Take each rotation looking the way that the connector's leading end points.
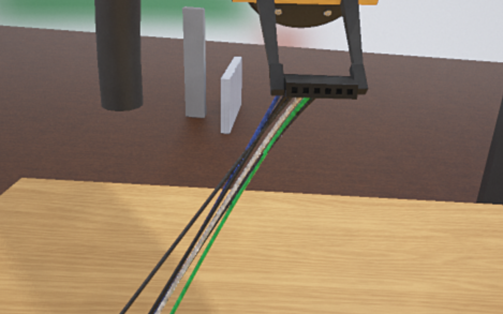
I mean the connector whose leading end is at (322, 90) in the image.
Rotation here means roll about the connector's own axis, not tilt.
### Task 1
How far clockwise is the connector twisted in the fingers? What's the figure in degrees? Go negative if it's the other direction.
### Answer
-2
